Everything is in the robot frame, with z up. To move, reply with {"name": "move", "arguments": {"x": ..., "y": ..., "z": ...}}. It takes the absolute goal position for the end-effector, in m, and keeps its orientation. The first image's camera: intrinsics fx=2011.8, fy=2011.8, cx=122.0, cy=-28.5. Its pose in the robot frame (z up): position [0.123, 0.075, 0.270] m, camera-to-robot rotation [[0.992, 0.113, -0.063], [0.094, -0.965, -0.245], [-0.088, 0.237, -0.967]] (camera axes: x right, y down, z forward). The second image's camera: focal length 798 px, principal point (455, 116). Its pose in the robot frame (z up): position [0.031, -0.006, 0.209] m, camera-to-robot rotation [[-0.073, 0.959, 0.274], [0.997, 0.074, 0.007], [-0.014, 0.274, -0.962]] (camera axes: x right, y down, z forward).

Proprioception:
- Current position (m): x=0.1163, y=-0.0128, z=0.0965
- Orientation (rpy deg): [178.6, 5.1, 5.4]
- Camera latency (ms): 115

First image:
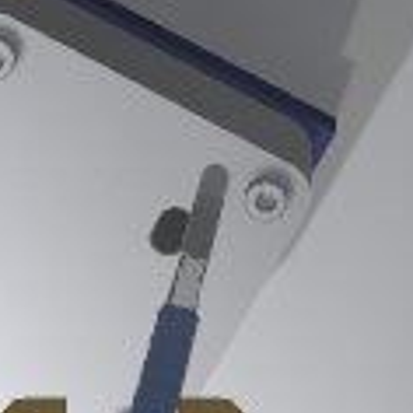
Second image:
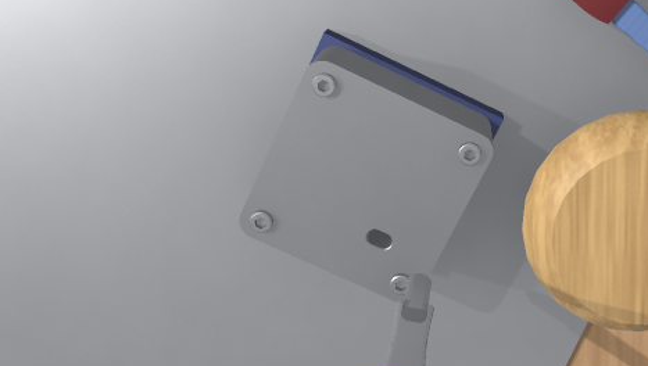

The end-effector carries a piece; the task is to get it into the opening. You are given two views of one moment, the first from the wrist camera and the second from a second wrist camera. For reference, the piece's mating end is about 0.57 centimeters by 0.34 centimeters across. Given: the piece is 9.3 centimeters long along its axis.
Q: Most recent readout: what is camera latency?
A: 115 ms
